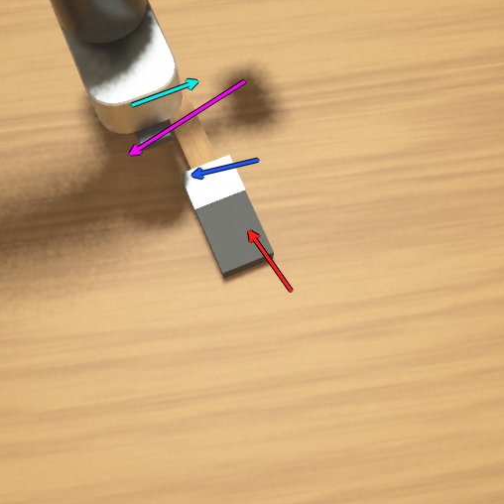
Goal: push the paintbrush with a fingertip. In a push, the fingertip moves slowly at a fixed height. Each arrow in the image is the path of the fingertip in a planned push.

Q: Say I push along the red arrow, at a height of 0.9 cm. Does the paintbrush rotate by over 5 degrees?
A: No
